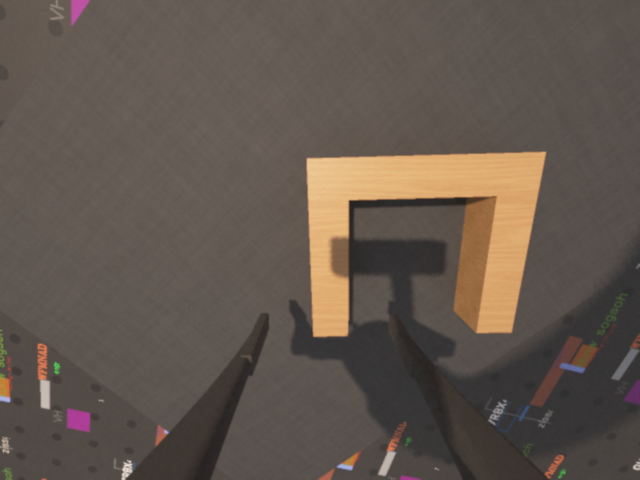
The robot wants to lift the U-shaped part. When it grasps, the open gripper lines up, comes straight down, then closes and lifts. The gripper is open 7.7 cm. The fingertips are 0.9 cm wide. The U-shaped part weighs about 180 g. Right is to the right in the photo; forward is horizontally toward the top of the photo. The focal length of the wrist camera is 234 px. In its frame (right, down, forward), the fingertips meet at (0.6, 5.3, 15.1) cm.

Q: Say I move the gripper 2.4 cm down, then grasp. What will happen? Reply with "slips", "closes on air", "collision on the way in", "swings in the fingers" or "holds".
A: holds

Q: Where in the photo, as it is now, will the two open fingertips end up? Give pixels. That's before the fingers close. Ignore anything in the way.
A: (276, 302) and (379, 303)
